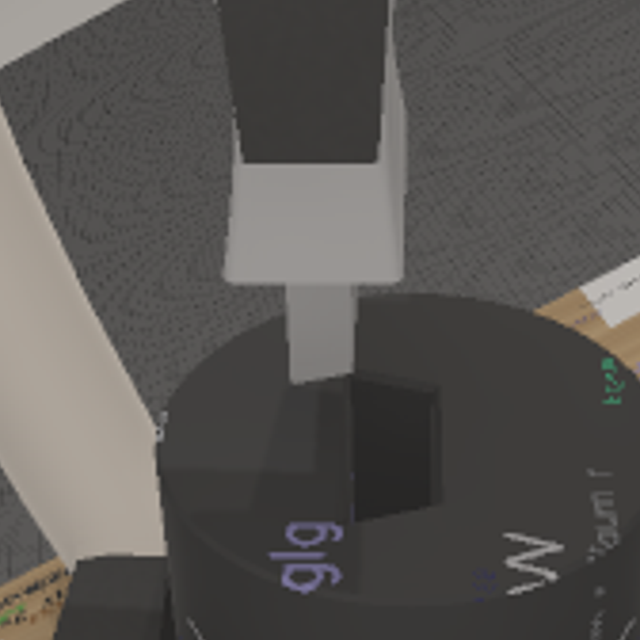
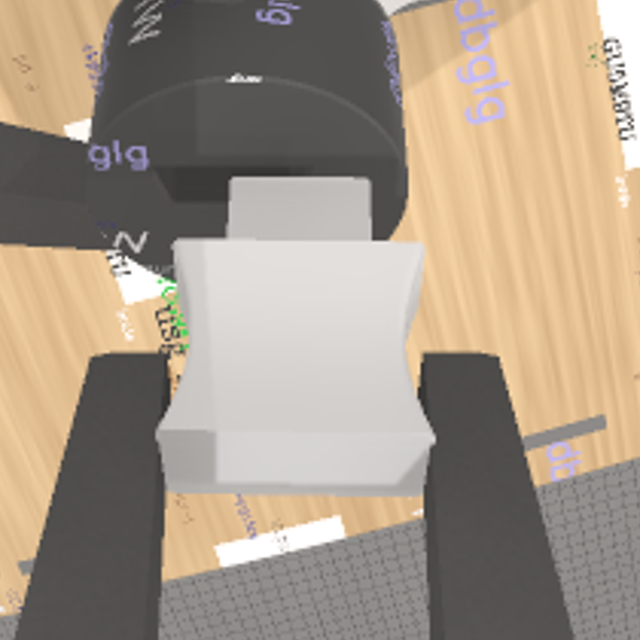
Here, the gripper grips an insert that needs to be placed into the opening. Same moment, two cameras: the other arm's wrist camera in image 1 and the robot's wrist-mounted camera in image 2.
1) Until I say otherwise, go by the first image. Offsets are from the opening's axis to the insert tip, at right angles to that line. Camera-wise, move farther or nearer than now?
Nearer

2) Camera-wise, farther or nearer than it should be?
Farther

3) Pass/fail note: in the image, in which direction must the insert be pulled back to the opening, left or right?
Right
